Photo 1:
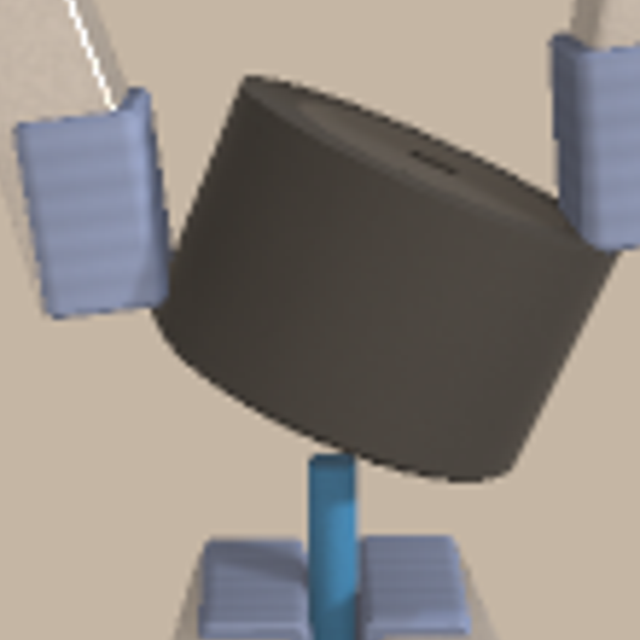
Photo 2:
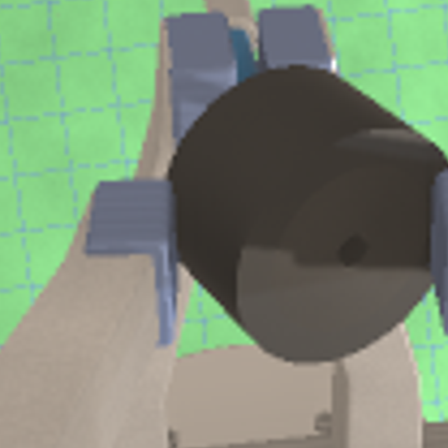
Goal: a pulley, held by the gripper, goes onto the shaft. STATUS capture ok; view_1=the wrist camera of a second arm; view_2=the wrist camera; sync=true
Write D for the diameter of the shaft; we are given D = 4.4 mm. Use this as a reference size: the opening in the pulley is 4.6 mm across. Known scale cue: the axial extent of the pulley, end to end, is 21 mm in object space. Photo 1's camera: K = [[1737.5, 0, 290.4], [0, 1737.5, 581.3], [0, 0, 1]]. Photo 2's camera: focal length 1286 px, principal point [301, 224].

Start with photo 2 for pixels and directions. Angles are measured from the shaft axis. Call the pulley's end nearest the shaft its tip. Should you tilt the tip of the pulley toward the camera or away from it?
away
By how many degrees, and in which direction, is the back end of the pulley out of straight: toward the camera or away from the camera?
5.1°, away from the camera
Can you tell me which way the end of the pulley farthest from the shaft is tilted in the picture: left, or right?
Right
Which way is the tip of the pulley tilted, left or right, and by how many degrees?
Left, 22.9 degrees
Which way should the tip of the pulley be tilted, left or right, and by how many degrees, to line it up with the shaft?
Right, 22.9 degrees
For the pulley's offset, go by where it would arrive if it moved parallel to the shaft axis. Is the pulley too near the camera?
No
